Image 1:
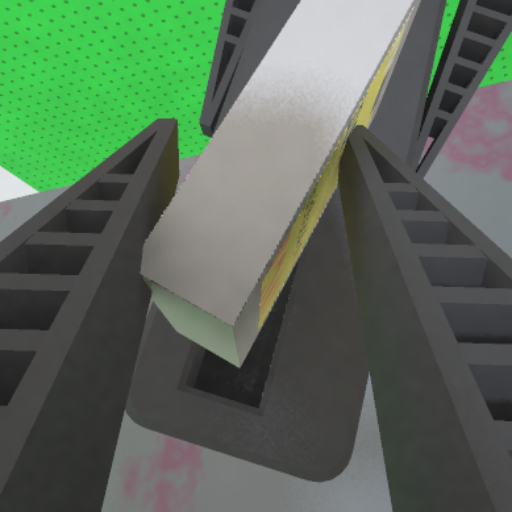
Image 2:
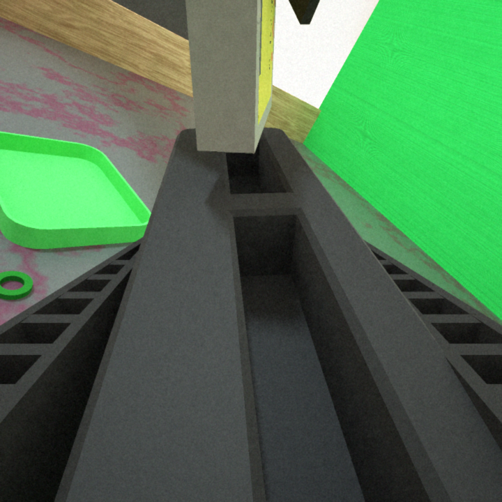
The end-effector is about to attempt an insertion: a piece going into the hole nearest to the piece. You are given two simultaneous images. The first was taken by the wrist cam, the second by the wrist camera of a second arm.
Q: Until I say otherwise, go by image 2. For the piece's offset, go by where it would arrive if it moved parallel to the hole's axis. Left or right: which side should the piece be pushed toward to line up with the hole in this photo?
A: right

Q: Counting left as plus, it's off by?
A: 2 mm

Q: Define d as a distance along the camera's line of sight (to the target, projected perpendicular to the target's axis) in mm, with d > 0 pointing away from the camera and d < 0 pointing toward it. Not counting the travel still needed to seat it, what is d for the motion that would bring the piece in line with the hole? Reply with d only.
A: 6

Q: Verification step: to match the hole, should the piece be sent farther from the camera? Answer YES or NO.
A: YES
